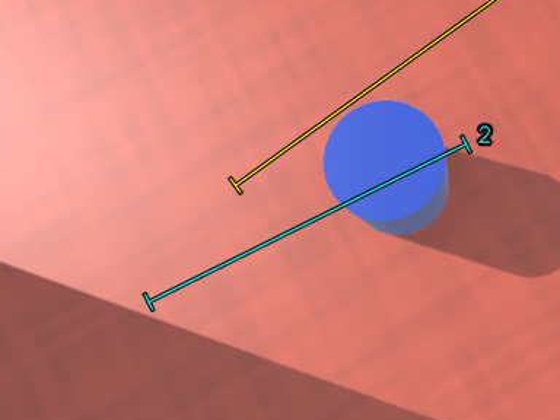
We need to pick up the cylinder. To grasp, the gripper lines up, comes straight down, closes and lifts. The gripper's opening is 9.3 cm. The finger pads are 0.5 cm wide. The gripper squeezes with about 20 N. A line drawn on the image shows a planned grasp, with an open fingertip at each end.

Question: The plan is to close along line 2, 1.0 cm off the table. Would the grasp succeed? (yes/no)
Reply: yes
